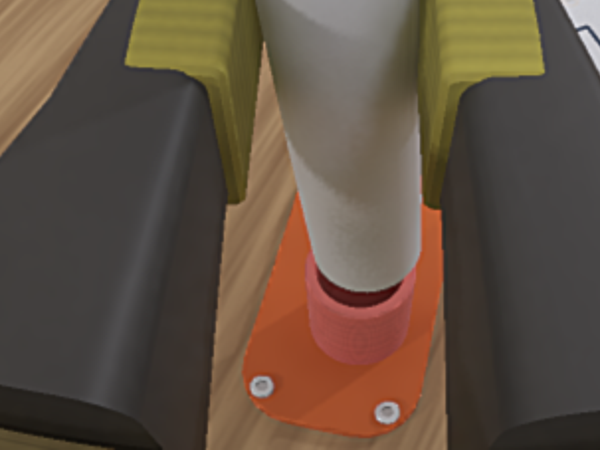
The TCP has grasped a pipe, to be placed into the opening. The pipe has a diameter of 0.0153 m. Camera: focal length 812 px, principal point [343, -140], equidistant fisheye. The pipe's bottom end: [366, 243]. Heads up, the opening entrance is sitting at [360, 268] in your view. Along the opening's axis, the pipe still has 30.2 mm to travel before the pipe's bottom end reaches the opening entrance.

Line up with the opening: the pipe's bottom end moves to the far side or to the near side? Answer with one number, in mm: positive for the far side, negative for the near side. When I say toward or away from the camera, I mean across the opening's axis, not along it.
11.1
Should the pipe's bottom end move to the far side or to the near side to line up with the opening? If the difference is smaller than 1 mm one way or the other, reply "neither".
far side
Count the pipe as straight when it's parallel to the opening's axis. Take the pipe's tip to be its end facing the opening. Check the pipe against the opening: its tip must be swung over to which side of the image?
Left
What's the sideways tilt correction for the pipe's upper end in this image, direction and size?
Right, 4°
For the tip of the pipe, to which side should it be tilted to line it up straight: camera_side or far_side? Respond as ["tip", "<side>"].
["tip", "camera_side"]
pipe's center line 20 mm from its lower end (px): [358, 171]
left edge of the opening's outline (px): [315, 267]
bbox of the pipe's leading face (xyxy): [313, 198, 421, 291]
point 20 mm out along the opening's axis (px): [361, 213]
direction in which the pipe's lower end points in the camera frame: [0.07, 0.80, 0.59]
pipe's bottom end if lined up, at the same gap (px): [362, 179]
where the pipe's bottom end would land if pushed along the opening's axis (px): [364, 324]
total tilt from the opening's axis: 4°
